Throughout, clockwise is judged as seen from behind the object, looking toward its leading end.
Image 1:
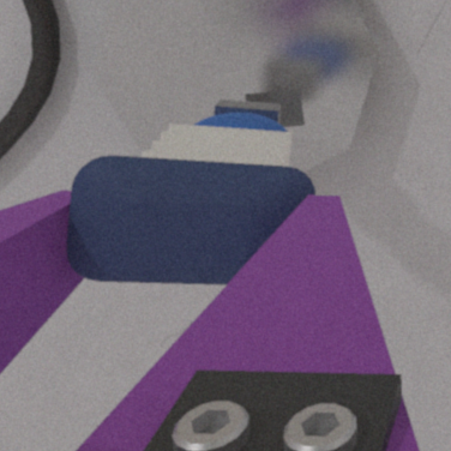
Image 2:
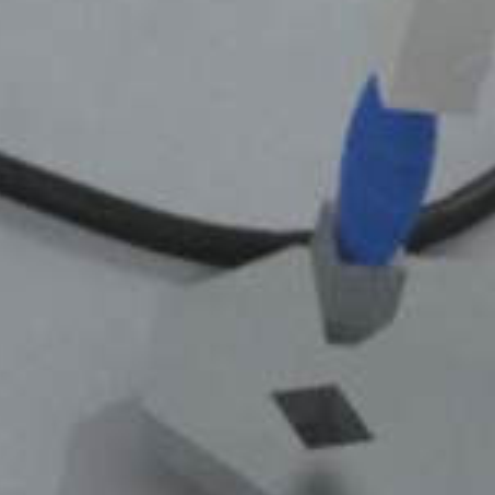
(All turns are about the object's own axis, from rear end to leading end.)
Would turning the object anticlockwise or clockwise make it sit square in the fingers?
anticlockwise

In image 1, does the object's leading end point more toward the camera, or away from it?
away
